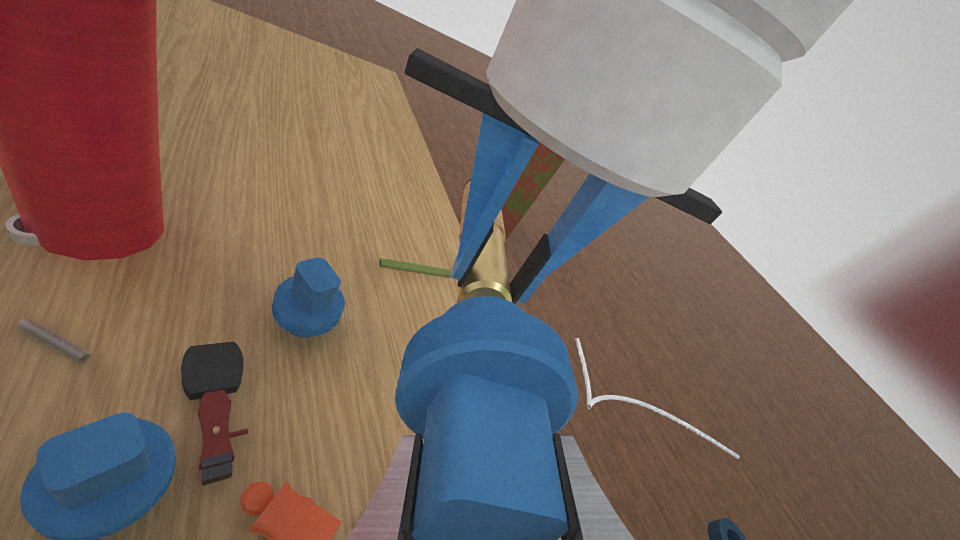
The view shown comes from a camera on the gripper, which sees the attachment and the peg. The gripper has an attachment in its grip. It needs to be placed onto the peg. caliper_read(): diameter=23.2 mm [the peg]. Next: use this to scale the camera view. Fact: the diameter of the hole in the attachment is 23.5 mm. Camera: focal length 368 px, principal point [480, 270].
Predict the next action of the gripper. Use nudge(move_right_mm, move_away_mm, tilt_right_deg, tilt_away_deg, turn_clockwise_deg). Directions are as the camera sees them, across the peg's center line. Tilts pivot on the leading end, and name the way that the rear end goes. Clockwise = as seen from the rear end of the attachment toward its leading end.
nudge(0.2, 5.5, 0, -3, 0)

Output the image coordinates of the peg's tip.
[484, 306]

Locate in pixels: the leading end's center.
[484, 332]

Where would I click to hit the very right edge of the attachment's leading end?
[532, 331]

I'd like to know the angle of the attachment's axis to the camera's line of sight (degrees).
43.9

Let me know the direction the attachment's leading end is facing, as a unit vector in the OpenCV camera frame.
[-0.01, -0.56, 0.83]

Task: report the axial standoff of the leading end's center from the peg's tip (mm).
22.8

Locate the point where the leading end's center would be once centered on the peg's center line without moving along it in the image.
[485, 344]

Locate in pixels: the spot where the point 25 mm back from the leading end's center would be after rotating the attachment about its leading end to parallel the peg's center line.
[486, 388]

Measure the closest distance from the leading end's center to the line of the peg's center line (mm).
5.5
